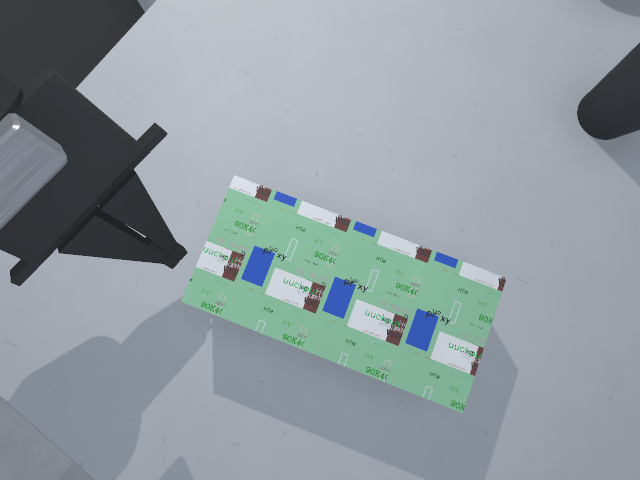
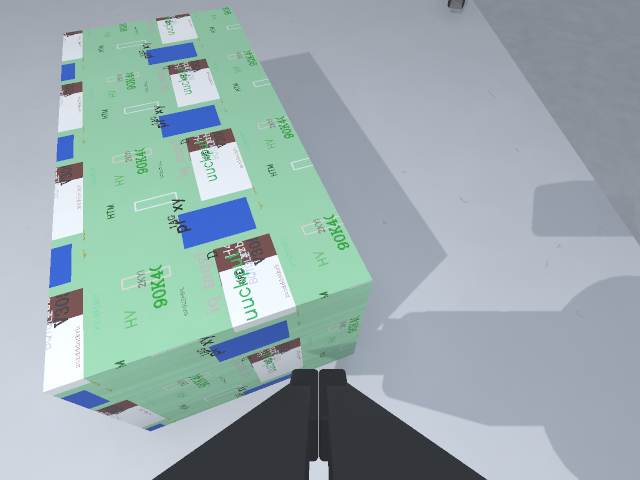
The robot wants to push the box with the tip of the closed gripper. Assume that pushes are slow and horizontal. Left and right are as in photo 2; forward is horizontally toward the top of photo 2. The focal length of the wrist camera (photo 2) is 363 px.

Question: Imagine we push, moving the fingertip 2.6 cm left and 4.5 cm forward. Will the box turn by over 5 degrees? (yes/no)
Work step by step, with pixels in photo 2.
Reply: The push goes from (318, 385) to (252, 266).
In photo 2, it goes mostly up.
The center of mass is at (197, 181). Projected to the push's height, it's at (186, 151).
The push's line passes through the center of mass.
Pushing up, through the center of mass, slides it with almost no turn.
Answer: no

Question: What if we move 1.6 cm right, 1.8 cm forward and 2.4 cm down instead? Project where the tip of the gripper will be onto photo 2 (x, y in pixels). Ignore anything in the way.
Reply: (359, 353)

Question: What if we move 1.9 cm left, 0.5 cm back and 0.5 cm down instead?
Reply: (259, 406)
